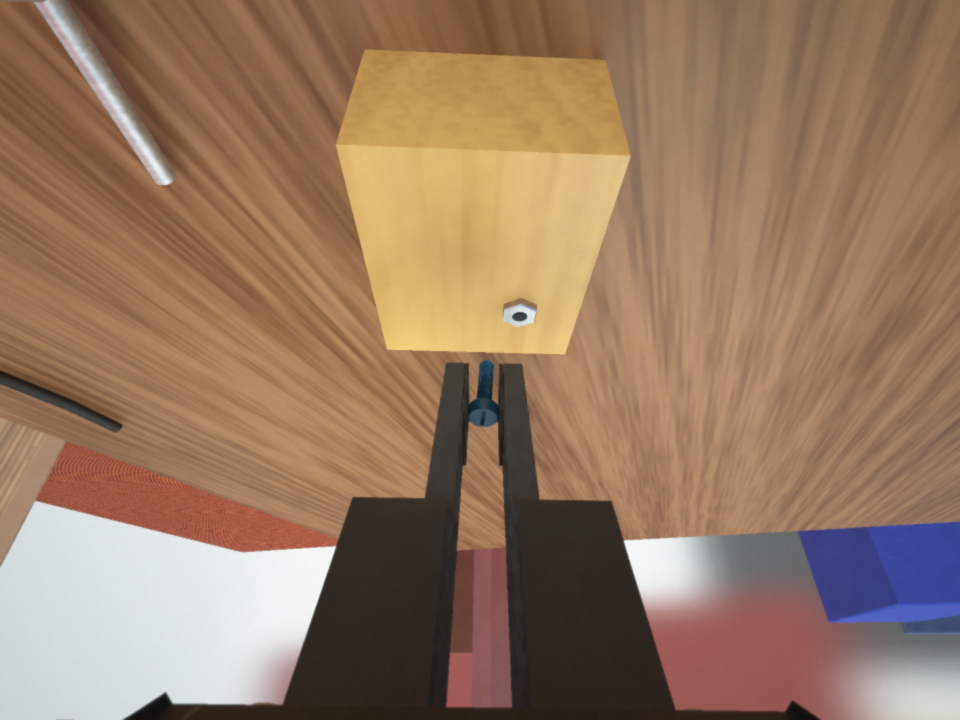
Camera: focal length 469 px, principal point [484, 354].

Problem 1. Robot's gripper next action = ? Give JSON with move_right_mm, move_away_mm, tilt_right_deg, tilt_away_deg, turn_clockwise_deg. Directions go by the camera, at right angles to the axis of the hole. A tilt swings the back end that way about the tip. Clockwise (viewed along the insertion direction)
{"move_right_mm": 9.4, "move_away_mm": -0.6, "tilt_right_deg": 2, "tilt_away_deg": 15, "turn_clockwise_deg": 0}
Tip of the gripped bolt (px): [486, 365]
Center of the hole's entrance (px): [519, 316]
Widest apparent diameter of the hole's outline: 16 px
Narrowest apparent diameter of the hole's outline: 10 px
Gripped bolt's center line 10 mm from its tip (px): [484, 392]
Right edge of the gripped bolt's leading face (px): [494, 365]
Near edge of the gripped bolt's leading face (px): [486, 359]
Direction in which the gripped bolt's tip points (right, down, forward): [0.05, -0.67, 0.74]
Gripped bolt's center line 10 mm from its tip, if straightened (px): [486, 398]
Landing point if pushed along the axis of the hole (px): [487, 318]
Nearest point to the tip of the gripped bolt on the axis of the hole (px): [521, 363]
